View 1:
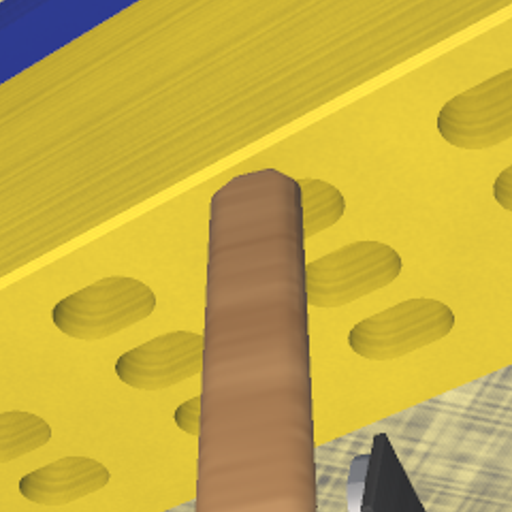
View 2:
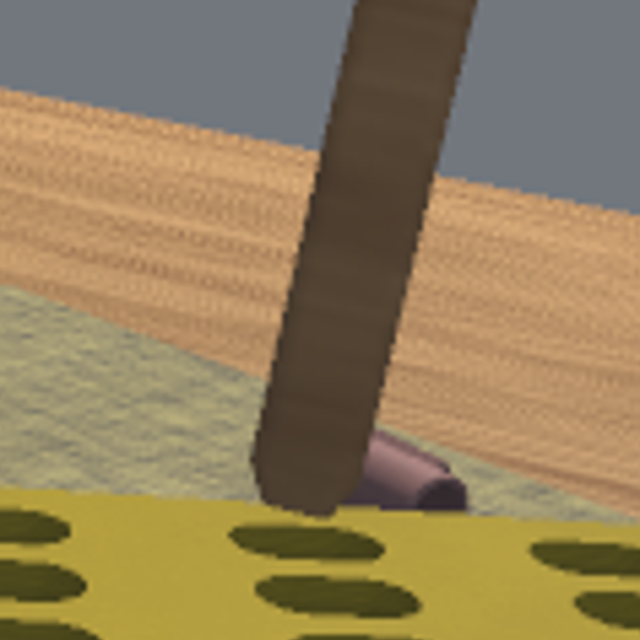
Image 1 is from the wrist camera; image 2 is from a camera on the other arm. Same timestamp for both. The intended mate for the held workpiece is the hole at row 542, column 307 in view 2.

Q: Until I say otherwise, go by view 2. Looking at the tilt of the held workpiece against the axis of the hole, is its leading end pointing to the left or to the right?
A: Left

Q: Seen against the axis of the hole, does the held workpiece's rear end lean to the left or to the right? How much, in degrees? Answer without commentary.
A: Right, 5 degrees

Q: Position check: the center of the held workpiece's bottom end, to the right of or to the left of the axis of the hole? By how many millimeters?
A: Left, 2 mm

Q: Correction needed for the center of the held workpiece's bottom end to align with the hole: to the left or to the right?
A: Right

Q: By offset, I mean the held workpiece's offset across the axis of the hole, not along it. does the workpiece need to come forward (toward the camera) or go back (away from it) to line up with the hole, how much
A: forward, 8 mm

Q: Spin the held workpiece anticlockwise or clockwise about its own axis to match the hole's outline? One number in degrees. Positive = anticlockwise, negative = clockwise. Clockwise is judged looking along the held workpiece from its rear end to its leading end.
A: +21

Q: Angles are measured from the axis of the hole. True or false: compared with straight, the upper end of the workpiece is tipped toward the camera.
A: False

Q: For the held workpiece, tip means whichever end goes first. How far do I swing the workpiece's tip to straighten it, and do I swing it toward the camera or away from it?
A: 11°, away from the camera
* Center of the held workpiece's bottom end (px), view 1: (256, 182)
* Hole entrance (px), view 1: (288, 215)
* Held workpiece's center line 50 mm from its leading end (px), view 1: (256, 438)
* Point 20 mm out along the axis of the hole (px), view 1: (289, 329)
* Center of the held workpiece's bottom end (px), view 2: (295, 510)
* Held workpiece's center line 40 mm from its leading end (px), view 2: (385, 129)
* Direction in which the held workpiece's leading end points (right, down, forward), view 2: [-0.22, 0.95, 0.20]
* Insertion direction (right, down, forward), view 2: [-0.13, 0.92, 0.38]
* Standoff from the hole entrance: 1 mm
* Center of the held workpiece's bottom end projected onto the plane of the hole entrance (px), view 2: (294, 516)
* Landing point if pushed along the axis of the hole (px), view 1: (256, 179)

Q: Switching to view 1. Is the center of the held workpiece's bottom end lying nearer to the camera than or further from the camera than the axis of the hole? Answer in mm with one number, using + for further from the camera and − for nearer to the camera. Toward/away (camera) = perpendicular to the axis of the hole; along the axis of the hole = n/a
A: -7

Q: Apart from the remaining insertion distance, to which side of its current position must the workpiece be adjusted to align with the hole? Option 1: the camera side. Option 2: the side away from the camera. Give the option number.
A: 2
